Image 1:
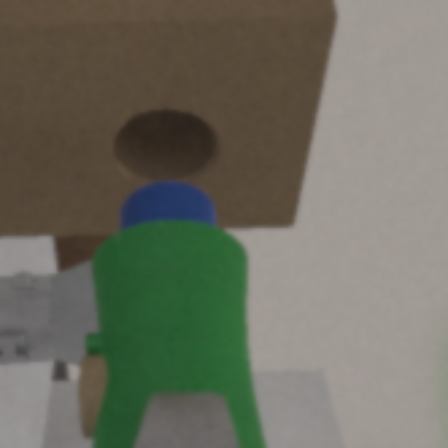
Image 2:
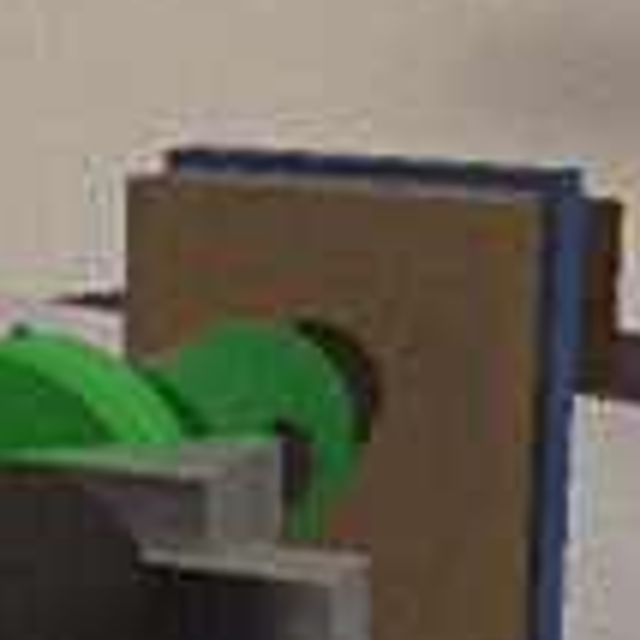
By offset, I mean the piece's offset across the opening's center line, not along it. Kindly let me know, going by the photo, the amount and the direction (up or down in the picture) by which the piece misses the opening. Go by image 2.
Down, 0.8 mm
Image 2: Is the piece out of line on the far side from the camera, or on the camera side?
On the camera side, 1.8 mm.
